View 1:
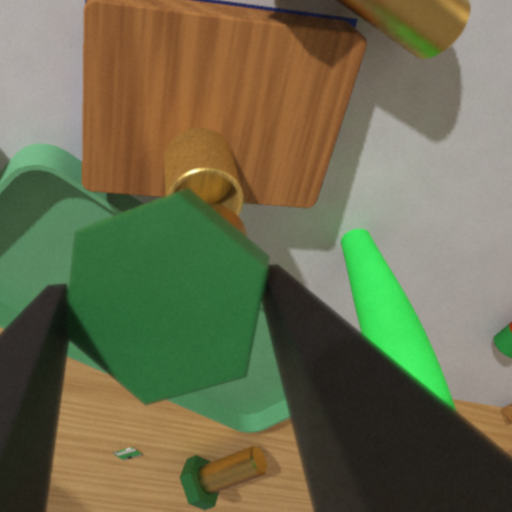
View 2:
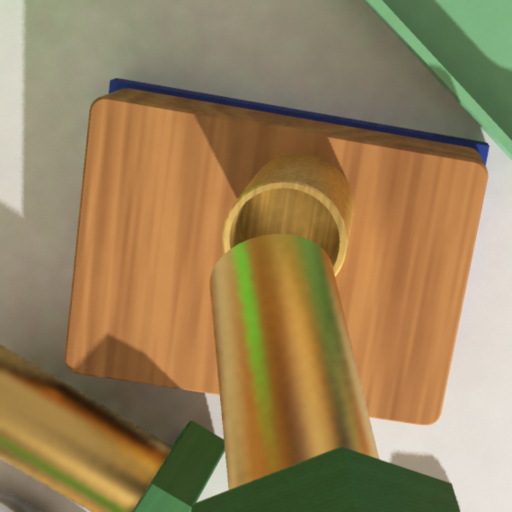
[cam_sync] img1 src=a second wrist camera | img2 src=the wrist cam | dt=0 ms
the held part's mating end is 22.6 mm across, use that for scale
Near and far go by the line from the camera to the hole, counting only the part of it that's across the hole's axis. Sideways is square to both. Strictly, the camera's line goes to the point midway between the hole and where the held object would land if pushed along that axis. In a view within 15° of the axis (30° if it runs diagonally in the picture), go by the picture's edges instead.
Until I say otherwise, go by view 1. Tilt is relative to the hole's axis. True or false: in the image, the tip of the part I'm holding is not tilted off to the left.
True
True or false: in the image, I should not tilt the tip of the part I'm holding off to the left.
False
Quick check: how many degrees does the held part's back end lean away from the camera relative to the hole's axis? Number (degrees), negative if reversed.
-28.2
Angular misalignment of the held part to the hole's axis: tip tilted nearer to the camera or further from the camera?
Further
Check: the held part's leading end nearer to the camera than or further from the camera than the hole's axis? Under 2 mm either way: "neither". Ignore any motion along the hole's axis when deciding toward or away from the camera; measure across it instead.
neither
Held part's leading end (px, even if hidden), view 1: (211, 239)
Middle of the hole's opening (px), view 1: (205, 203)
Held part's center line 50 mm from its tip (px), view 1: (177, 282)
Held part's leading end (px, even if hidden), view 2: (271, 272)
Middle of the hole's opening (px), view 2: (284, 241)
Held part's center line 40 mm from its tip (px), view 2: (301, 453)
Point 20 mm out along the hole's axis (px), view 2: (271, 271)
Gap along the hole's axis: 20 mm
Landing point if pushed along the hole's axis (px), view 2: (284, 242)
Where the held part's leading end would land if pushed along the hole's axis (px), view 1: (205, 202)
